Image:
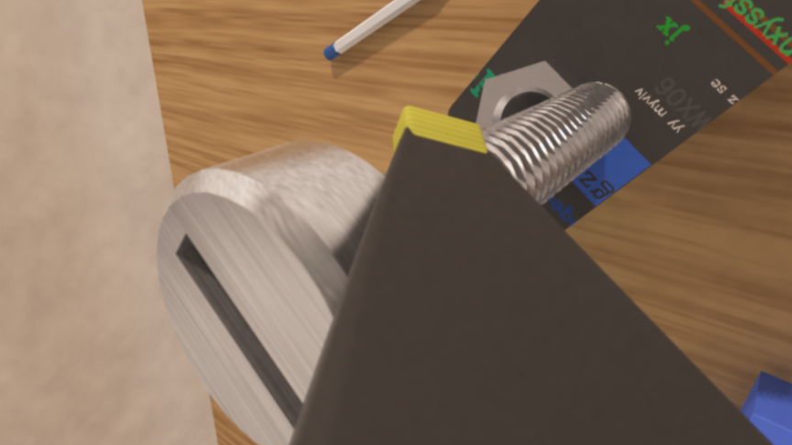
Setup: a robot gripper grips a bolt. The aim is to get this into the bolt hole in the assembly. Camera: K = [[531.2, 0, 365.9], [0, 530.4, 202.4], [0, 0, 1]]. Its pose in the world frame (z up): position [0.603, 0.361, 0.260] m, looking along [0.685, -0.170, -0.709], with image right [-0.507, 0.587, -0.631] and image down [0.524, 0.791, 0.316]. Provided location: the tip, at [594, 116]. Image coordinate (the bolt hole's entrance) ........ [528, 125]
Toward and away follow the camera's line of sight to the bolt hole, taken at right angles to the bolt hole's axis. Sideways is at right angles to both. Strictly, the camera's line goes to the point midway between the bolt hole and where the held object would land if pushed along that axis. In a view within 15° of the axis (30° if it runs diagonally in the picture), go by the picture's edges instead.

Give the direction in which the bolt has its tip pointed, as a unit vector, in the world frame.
[0.00, 0.00, -1.00]
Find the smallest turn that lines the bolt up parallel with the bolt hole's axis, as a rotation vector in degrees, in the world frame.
[0, 0, 0]
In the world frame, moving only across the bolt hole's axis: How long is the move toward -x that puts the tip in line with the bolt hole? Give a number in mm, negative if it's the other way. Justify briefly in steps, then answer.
Move toward the bottom of the picture ≈ -7.2 mm, along [0.18, 0.98, 0.00]
Move away from the viewer ≈ 22.9 mm, along [0.98, -0.18, 0.00]
x: -7.2 × 0.18 + 22.9 × 0.98 = 21.1 mm
Final answer: -21.1
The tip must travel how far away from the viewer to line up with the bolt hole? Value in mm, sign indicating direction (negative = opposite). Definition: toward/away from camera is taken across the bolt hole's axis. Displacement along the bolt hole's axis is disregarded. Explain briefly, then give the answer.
Tip at [594, 116], bolt hole at [528, 125]
Gap along the axis ≈ 9.0 mm
Pushed straight in, it lands at [604, 110]
Its miss has a component of 74.0 px toward the viewer
Scale that way ≈ 3.23 px/mm
Offset = 74.0 / 3.23 = 22.9 mm
Final answer: +22.9
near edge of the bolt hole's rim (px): [556, 109]
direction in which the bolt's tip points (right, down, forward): [0.63, -0.32, 0.71]
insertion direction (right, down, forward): [0.63, -0.32, 0.71]
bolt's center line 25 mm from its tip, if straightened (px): [561, 136]
